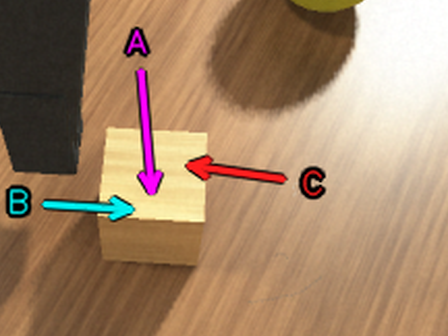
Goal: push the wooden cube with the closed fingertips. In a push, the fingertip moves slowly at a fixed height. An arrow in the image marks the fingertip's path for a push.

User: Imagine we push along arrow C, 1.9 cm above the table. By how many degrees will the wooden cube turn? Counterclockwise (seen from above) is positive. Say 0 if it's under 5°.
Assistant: 9
